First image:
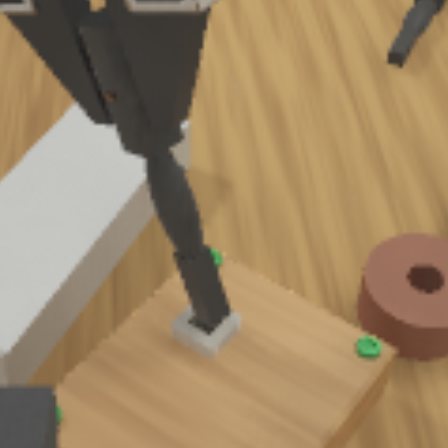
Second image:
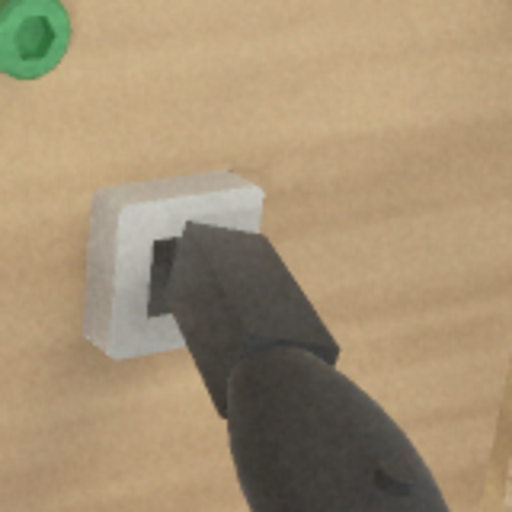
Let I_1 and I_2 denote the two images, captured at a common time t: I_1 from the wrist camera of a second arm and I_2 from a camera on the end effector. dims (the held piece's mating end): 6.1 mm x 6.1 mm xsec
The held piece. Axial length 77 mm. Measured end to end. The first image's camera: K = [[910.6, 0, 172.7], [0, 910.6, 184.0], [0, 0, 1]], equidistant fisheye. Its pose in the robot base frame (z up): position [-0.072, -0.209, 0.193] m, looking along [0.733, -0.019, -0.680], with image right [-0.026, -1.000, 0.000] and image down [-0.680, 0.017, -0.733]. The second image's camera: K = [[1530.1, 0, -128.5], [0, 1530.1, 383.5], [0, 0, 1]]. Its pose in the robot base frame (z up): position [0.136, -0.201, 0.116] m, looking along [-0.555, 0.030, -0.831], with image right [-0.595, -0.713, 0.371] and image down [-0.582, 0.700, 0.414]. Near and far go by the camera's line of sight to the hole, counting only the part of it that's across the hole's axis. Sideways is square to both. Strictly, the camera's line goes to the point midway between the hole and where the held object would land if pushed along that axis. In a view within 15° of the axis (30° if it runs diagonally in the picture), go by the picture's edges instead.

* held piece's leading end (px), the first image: (214, 316)
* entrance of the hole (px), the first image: (206, 320)
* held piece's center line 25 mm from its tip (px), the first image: (184, 231)
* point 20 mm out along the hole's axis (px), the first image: (208, 263)
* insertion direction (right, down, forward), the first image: [0.00, 0.73, 0.68]
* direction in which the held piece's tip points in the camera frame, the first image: [0.29, 0.83, 0.48]
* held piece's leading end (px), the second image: (213, 263)
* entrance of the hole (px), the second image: (186, 273)
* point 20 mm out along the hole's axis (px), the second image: (352, 382)
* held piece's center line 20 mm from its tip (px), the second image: (280, 384)
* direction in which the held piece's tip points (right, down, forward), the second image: [-0.01, -0.45, 0.89]
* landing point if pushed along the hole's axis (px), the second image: (203, 257)
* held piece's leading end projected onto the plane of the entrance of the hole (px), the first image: (213, 320)
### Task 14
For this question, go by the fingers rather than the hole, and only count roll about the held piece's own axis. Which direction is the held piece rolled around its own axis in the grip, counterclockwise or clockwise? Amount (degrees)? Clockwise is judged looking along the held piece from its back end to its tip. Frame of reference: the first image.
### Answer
clockwise, 11.1°
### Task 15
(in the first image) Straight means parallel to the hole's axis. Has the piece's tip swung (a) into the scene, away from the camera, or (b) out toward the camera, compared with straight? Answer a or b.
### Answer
b
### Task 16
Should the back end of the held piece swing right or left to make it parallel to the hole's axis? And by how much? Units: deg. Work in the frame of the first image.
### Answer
right, 17.5°
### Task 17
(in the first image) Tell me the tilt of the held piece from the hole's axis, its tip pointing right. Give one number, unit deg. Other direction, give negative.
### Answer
17.5
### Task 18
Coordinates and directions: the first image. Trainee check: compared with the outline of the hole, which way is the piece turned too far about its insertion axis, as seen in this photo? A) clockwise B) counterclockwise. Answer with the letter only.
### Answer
A
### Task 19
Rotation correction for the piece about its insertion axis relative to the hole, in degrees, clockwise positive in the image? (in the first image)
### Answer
-11.1
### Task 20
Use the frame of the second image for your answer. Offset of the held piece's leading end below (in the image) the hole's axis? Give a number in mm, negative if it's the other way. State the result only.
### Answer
-1.7
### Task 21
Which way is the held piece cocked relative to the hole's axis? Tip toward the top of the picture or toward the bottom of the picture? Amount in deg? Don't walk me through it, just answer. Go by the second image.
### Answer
up, 12.3°
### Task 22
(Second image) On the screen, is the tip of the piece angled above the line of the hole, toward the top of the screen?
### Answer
Yes
